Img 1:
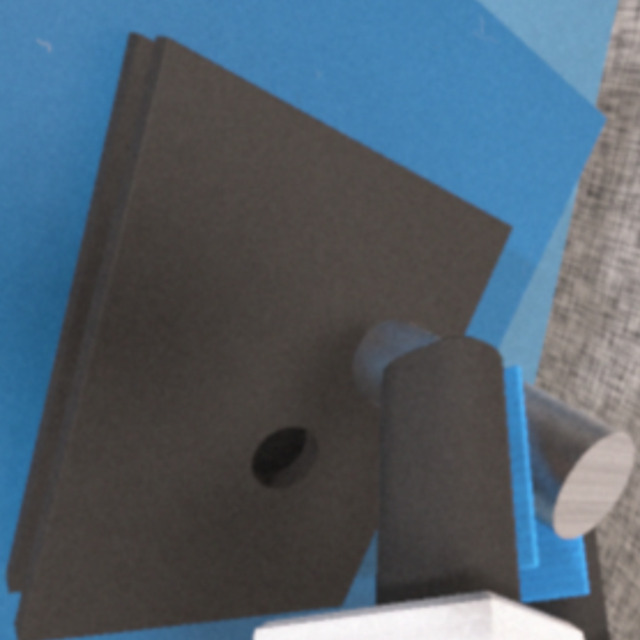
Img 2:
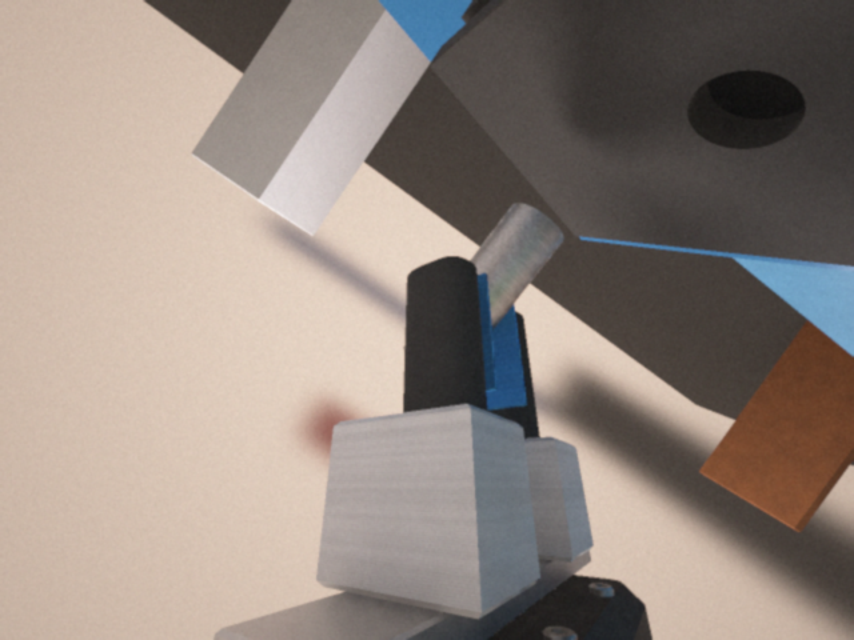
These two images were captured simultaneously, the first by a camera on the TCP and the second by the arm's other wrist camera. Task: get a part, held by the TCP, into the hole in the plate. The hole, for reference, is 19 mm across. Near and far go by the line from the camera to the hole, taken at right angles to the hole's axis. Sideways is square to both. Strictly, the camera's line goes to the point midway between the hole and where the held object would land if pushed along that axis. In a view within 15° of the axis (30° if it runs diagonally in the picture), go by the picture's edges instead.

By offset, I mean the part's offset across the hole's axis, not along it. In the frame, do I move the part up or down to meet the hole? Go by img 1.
down
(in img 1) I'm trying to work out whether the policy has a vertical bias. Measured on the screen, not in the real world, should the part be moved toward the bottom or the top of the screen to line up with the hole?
Bottom
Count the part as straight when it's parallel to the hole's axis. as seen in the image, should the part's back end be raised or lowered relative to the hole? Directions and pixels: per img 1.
it should be lowered.
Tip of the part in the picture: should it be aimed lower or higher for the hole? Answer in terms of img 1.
higher
